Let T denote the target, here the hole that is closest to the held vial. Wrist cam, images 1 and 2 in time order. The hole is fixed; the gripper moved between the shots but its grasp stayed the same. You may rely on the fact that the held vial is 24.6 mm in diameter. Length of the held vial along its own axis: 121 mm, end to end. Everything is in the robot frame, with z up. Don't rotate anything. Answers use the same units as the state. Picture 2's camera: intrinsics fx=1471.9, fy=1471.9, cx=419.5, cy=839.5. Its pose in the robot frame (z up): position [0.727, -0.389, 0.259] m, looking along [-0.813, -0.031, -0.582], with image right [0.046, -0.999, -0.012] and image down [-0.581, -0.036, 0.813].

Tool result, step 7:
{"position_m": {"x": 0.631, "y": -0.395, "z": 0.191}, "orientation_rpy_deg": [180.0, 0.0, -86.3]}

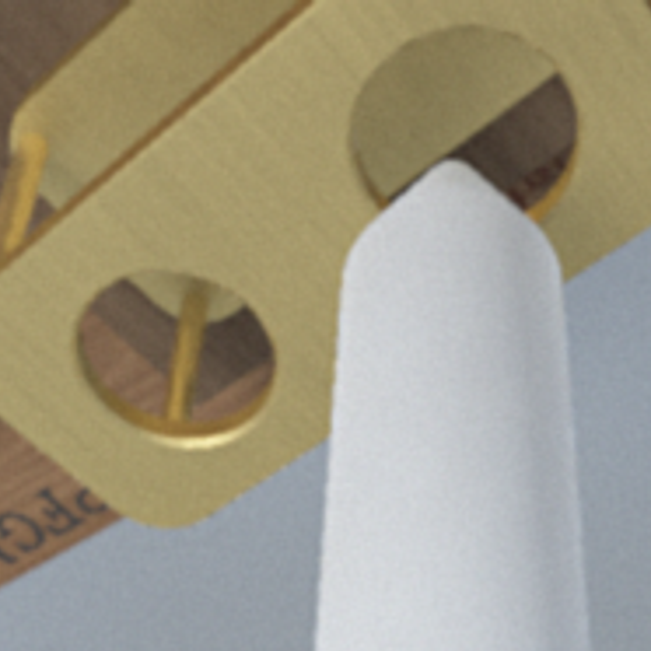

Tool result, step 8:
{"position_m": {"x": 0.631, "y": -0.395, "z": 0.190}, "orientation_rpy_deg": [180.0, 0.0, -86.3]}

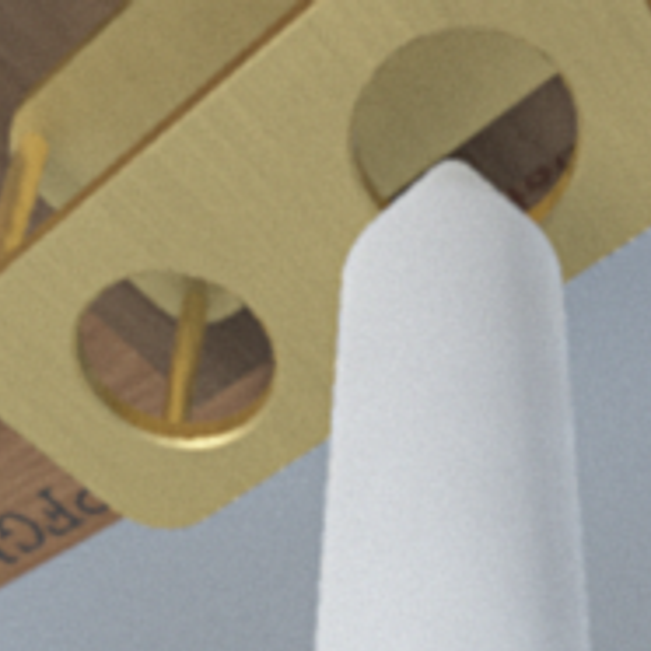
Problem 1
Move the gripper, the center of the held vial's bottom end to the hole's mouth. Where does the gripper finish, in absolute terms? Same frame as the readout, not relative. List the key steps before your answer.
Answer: Now at {"x": 0.631, "y": -0.395, "z": 0.190}
Move by {"x": 0.000, "y": -0.002, "z": -0.008}
x: 0.631 + 0.000 = 0.631
y: -0.395 - 0.002 = -0.397
z: 0.190 - 0.008 = 0.182
Answer: {"x": 0.631, "y": -0.397, "z": 0.182}
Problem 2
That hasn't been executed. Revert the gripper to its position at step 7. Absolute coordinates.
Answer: {"x": 0.631, "y": -0.395, "z": 0.191}
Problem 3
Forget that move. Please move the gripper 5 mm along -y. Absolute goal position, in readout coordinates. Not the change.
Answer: {"x": 0.631, "y": -0.400, "z": 0.190}
